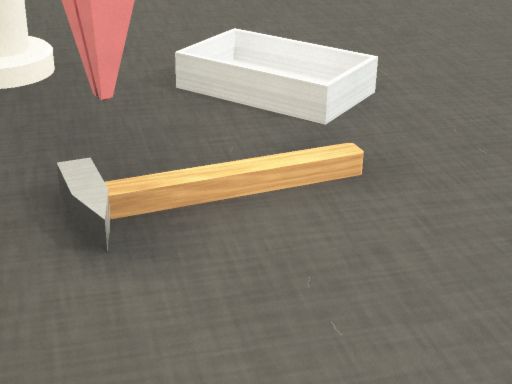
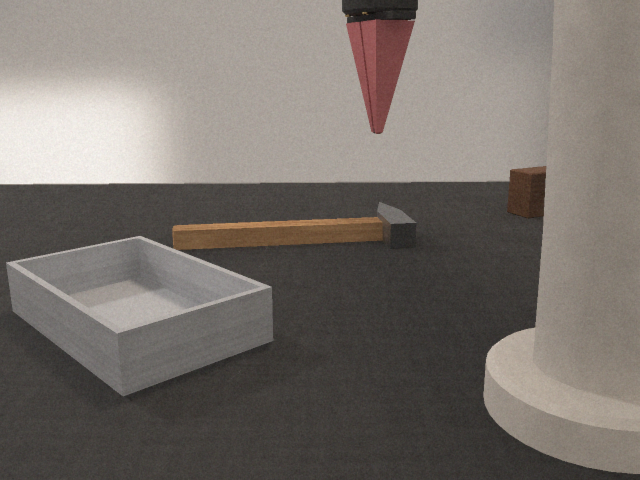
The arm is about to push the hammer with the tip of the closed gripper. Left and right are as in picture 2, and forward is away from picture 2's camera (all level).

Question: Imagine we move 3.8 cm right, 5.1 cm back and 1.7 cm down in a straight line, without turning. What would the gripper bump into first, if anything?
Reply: Nothing
